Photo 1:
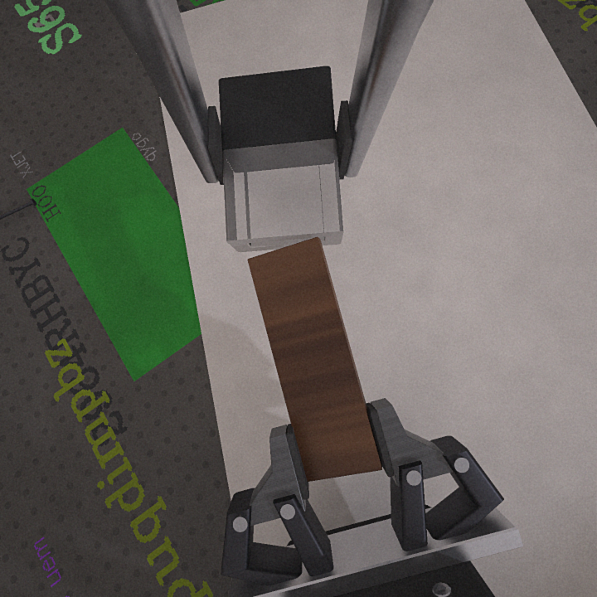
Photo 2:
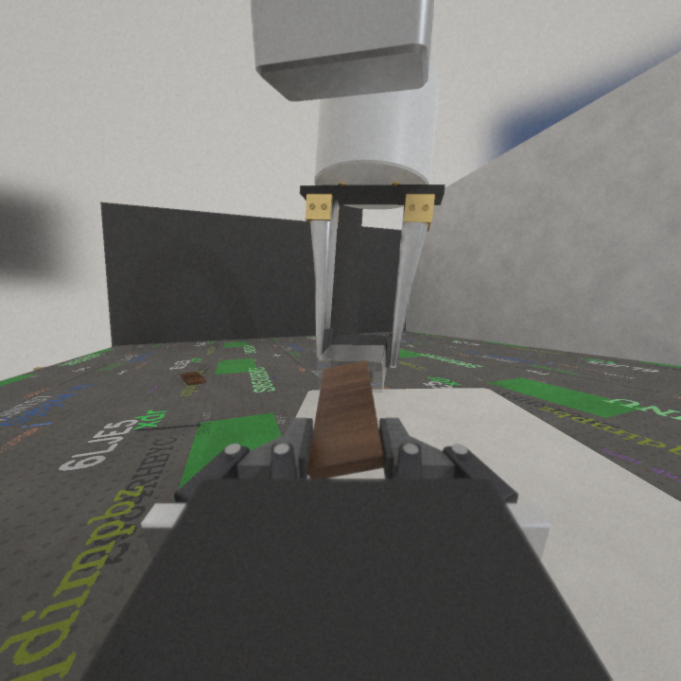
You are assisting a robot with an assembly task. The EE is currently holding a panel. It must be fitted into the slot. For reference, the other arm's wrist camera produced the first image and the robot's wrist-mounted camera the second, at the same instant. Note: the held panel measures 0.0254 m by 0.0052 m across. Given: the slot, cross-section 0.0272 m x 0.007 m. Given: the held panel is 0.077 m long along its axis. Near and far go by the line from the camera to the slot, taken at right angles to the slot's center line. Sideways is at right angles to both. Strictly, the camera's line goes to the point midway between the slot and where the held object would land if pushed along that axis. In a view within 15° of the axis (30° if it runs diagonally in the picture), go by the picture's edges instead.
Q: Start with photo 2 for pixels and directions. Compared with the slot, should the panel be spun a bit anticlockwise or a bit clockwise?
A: clockwise
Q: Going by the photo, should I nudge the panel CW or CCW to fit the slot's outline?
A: Nudge it 10° CW.
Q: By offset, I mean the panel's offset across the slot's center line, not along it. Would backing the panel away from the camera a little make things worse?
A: No
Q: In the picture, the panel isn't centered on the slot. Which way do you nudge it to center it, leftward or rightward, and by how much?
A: Rightward, 3.7 mm
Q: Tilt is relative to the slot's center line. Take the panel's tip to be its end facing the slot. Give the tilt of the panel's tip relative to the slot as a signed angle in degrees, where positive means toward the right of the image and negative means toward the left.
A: -11°
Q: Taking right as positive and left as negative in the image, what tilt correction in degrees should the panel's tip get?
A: 11°
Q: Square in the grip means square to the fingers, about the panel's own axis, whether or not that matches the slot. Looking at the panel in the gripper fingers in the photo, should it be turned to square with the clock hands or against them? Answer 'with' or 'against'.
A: with
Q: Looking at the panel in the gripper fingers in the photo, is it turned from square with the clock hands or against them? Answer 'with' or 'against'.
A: against
